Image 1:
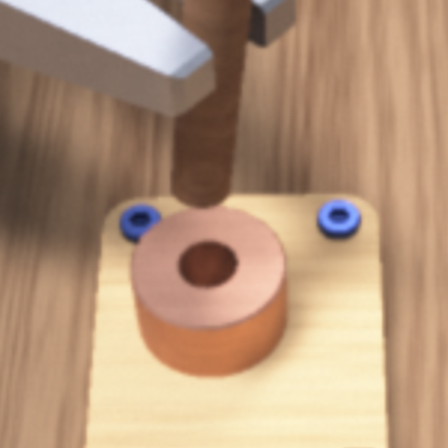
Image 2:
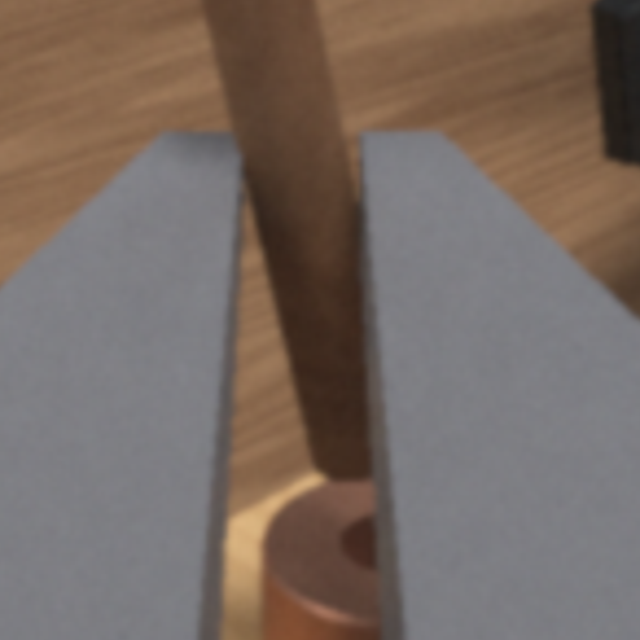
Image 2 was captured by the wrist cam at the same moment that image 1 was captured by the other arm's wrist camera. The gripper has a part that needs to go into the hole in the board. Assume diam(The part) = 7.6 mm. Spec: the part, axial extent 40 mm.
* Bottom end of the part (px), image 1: (200, 188)
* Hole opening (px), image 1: (207, 264)
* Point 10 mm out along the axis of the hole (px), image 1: (202, 213)
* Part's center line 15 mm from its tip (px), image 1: (209, 88)
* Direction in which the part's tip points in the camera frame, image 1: [-0.08, 0.63, 0.78]
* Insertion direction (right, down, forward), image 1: [0.06, 0.51, 0.86]
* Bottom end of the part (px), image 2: (360, 453)
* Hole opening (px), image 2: (389, 542)
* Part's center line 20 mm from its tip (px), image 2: (308, 222)
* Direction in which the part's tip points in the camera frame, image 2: [0.20, 0.89, 0.42]
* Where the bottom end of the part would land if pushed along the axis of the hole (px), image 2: (358, 564)
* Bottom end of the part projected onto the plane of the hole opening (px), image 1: (205, 241)
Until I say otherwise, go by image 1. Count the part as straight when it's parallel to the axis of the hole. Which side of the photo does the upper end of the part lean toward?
The right.
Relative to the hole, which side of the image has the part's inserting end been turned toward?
Left
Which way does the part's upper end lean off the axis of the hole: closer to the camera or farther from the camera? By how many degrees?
8° farther
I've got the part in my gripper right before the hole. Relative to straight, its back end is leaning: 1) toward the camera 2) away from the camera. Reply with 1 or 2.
2
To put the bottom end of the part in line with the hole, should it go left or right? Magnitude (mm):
0.0 mm
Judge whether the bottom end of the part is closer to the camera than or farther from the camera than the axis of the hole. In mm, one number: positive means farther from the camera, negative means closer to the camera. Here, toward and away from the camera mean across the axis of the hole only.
3.8
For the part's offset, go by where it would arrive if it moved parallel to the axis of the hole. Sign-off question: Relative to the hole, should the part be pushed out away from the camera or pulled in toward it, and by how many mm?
In toward the camera, 3.8 mm
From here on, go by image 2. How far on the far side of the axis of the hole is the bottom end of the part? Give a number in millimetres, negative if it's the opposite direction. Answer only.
-3.0
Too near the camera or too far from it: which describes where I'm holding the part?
Too near the camera.
